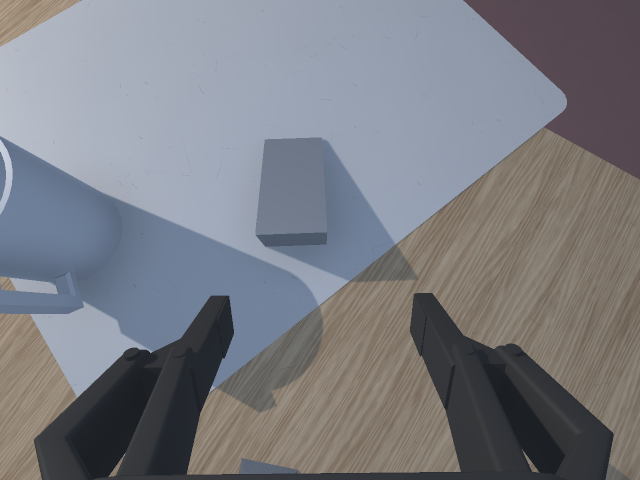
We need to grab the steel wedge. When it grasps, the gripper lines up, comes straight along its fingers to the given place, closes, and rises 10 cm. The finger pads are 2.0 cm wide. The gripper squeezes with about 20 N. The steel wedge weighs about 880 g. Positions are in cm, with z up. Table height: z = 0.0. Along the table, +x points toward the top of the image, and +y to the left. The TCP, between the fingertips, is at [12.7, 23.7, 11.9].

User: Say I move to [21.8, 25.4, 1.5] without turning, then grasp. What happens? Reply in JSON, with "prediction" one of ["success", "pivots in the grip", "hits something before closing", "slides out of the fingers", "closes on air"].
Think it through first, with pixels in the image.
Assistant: Open fingertips: [252, 199] and [349, 198]
Their height above the table: 1.5 cm
Way in: clear.
The fingers overlap it by 3.8 cm from their tips.
Width at the pads: 5.0 cm
Once gripped, the pads press on it head-on.
Weight: about 880 g
Center of mass: [293, 200]
The pads can hold that.
Answer: {"prediction": "success"}

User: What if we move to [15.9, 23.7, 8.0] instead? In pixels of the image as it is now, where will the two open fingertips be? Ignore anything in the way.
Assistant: [253, 256] and [389, 255]

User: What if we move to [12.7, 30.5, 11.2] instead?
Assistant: [90, 314] and [261, 312]

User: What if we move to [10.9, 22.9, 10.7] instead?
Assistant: [254, 353] and [424, 352]

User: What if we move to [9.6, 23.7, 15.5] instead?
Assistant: [195, 414] and [448, 412]
